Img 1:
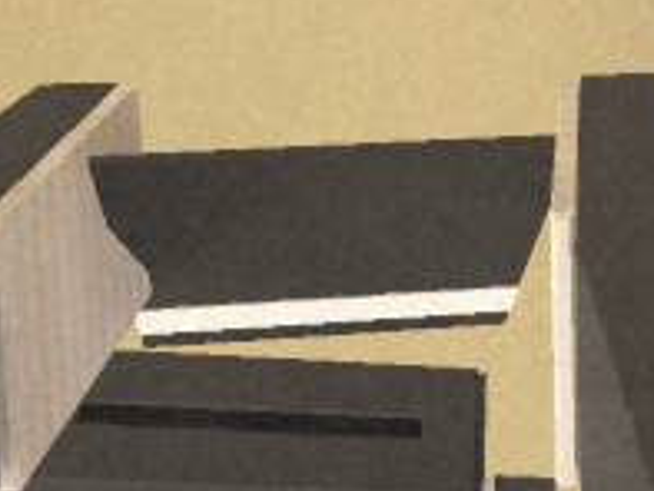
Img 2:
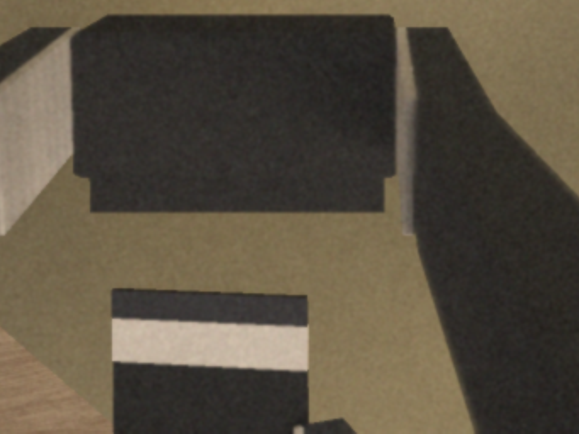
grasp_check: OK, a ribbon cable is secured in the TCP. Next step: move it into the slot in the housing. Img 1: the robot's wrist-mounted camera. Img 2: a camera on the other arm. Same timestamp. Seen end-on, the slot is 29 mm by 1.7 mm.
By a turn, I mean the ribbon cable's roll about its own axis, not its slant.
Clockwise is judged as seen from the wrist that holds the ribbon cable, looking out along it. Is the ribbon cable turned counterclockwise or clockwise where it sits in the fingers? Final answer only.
Counterclockwise
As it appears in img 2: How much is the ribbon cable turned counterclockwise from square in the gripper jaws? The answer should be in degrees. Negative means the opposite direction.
-6
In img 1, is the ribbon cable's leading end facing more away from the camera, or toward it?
Away
